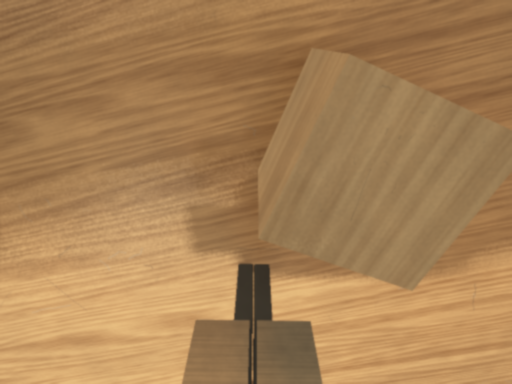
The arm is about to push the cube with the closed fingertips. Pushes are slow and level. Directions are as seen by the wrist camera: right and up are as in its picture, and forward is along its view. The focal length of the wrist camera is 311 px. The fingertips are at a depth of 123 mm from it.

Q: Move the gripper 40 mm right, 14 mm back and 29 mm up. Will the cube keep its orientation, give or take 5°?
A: No
